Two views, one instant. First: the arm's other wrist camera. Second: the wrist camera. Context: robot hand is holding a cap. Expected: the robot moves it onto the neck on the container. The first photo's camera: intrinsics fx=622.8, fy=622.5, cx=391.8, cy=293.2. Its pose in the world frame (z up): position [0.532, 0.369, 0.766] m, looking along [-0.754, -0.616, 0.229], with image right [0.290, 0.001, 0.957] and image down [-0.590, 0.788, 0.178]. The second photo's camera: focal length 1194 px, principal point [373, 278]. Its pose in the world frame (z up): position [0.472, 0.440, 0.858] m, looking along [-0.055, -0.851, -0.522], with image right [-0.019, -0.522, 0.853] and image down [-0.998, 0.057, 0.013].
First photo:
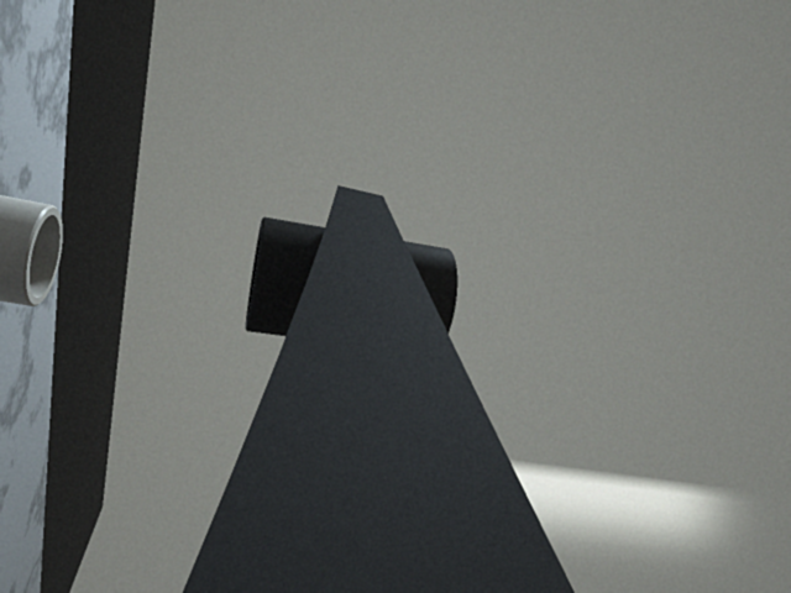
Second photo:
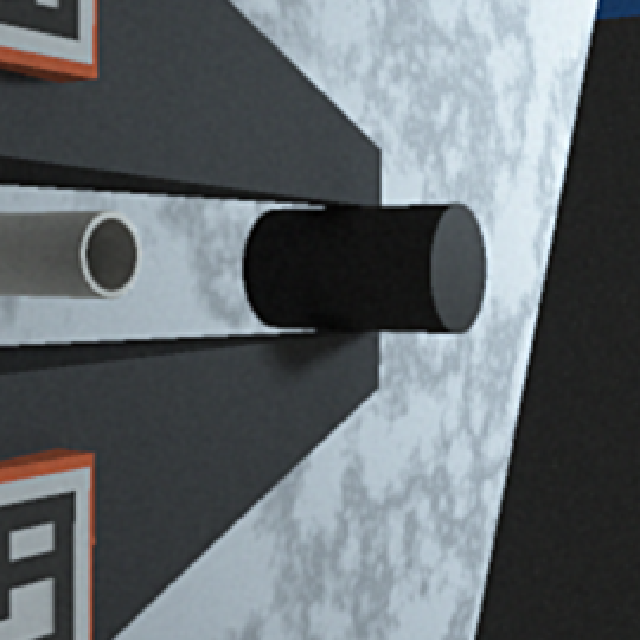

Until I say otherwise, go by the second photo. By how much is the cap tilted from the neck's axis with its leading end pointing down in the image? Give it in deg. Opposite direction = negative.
+0.4

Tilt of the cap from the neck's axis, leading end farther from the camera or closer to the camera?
closer

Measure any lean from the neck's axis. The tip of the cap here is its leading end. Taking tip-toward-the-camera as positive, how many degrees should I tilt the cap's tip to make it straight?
-2.3 degrees

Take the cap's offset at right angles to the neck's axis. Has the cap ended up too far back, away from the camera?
Yes

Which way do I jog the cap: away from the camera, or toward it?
toward

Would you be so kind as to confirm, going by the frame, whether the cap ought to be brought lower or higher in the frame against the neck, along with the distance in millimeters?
Higher, 1.7 mm

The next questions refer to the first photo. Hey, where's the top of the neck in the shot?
[45, 256]

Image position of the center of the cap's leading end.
[253, 273]

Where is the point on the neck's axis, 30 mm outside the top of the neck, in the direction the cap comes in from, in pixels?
[295, 300]

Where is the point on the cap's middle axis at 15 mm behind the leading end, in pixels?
[361, 289]

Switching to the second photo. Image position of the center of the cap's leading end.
[275, 268]

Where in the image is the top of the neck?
[112, 254]

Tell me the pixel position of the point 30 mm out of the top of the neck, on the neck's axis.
[290, 255]

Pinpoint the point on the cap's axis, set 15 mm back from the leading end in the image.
[376, 268]

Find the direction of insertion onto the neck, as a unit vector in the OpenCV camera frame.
[-0.85, -0.01, 0.52]

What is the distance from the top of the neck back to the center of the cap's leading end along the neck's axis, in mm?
24.2

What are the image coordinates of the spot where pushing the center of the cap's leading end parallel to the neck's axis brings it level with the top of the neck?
[136, 267]

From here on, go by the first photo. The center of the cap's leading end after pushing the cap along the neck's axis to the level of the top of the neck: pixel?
[60, 238]

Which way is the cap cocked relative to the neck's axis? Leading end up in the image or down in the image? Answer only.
down

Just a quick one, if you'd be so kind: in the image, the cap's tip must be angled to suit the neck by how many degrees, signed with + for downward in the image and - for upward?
-2.0°

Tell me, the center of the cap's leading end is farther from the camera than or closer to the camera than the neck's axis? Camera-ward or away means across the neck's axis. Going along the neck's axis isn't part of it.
farther
